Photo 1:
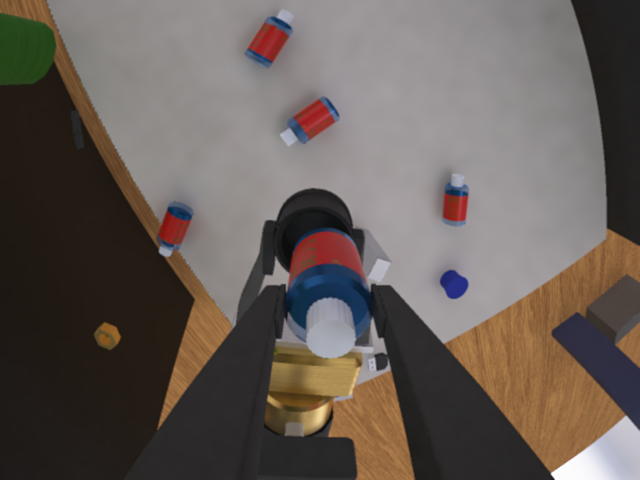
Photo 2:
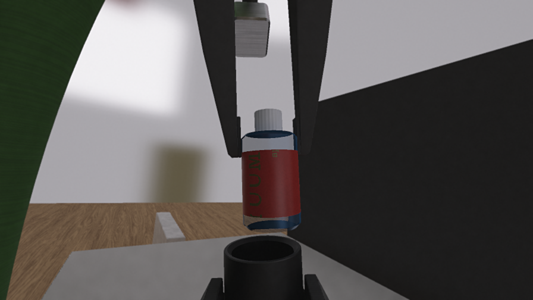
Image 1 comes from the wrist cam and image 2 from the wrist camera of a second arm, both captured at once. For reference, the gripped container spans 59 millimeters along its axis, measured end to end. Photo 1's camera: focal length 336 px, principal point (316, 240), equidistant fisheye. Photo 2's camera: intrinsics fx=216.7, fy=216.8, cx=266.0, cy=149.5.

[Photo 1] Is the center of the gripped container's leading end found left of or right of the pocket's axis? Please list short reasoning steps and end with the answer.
Leading end at (325, 257), pocket at (314, 245)
Gap along the axis ≈ 10.3 mm
Pushed straight in, it lands at (324, 248)
Its miss has a component of 10.6 px right
Scale that way ≈ 2.11 px/mm
Offset = 10.6 / 2.11 = 5.0 mm
Final answer: Right
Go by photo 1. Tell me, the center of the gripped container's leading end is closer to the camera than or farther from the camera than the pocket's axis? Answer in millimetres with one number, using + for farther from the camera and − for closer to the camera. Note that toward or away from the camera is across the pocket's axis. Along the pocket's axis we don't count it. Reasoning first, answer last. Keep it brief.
Photo 1: leading end at (325, 257), pocket at (314, 245)
Photo 2: leading end at (272, 225), pocket at (262, 246)
Let g be the gap along the axis, d the offset away from photo 1's camera, and s the offset to the right in photo 1
s ≈ 5.0 mm
In photo 1 it looks 5.2 mm out along the axis: 0.38 g + 0.92 d - 0.04 s = 5.2
In photo 2 it looks 9.4 mm out along the axis: 0.95 g - 0.32 d + 0.03 s = 9.4
Solving: g = 10.3 mm, d = 1.6 mm
Final answer: +1.6
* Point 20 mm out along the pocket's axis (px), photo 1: (313, 263)
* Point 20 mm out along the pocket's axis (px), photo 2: (261, 206)
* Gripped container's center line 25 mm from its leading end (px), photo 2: (270, 176)
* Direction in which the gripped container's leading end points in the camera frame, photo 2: [0.03, 0.99, -0.10]
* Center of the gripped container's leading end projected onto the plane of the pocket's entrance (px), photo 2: (272, 246)
